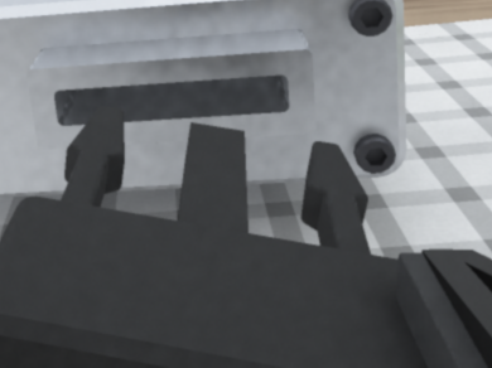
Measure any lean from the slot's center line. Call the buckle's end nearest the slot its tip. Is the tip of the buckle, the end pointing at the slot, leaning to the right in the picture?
Yes
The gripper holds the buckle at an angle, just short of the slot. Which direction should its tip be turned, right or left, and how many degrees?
Left, 2 degrees
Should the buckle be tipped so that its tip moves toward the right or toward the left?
Its tip should move toward the left.
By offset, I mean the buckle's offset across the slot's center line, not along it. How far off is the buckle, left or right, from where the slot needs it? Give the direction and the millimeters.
6.2 mm right
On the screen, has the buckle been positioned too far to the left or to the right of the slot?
It has been positioned too far to the right.
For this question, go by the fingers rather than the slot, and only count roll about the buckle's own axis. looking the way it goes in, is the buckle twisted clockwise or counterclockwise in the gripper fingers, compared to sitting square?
clockwise
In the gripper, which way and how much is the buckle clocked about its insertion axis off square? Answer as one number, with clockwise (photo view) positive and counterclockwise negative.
9°
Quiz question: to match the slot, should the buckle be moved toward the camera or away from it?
Away from it
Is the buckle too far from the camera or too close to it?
Too close to the camera, by 0.9 mm.
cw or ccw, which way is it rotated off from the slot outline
cw
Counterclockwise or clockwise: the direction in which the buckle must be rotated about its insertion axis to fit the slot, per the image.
counterclockwise
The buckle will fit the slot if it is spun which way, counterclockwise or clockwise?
counterclockwise
